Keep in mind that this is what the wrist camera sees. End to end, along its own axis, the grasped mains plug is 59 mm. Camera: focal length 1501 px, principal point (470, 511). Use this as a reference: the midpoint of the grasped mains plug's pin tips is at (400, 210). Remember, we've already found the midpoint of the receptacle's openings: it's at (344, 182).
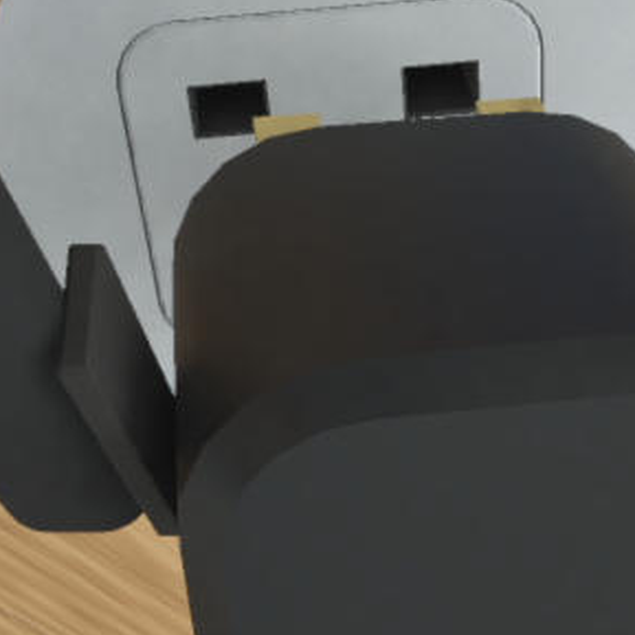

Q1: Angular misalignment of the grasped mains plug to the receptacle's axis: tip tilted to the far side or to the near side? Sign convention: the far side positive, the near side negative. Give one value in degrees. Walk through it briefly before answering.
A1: Tip at (400, 210)
50 mm back along its center line: (484, 507)
If it were straight, that would be at (471, 518)
The difference has a component of 8.9 px to the near side
At about 9.72 px/mm, that's 8.9 / 9.72 = 0.9 mm
Its back end leans asin(0.9 / 50) = 1° that way, so its tip points to the far side
Answer: +1
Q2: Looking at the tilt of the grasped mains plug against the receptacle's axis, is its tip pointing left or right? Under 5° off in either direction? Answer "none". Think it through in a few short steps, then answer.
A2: Tip at (400, 210)
50 mm back along its center line: (484, 507)
If it were straight, that would be at (471, 518)
The difference has a component of 14.4 px right
At about 12.81 px/mm, that's 14.4 / 12.81 = 1.1 mm
Its back end leans asin(1.1 / 50) = 1° that way, so its tip points left
Answer: none
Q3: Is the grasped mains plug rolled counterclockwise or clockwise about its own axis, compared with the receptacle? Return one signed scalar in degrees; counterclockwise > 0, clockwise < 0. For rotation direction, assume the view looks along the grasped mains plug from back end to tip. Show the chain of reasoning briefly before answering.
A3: Across its tip, its midline runs from (263, 221) to (534, 199)
Matched to the receptacle, that would run from (263, 225) to (534, 195)
So it's rolled about 2° clockwise
Answer: -2
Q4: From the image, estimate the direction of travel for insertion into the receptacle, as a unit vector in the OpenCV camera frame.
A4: [-0.15, -0.63, 0.76]
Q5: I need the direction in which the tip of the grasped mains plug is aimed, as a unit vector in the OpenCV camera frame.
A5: [-0.17, -0.62, 0.77]
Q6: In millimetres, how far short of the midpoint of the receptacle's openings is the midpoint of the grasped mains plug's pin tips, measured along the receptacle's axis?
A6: 8.6 mm
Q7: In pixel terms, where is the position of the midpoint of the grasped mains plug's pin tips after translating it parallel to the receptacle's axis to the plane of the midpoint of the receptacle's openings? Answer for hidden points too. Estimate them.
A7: (391, 172)
